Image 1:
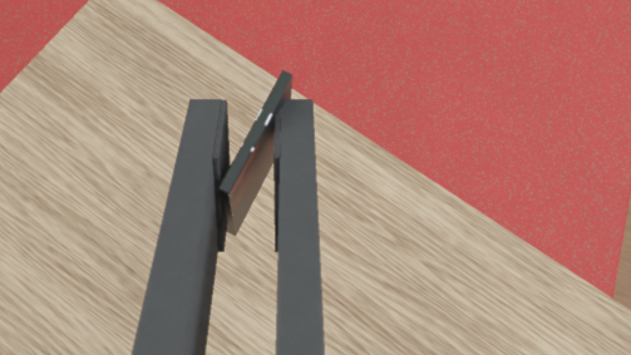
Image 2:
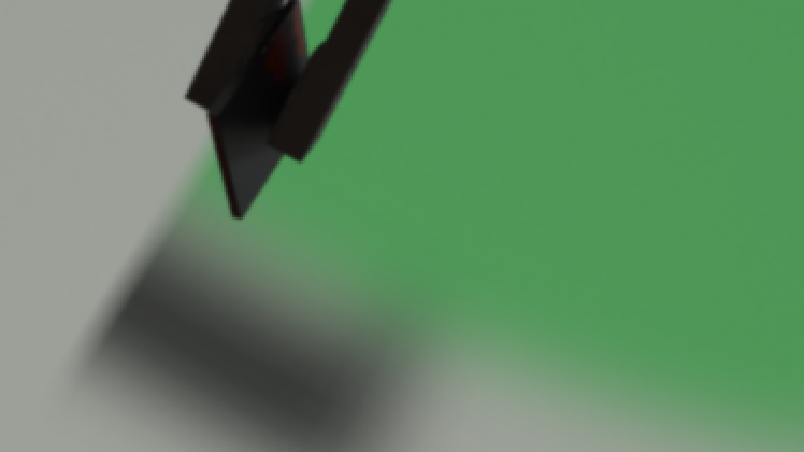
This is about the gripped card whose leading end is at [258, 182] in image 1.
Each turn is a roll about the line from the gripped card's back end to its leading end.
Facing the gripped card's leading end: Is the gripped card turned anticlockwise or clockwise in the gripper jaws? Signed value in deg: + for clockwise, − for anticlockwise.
-26

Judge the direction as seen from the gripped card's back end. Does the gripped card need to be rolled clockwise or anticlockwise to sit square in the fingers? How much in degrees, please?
26 deg anticlockwise
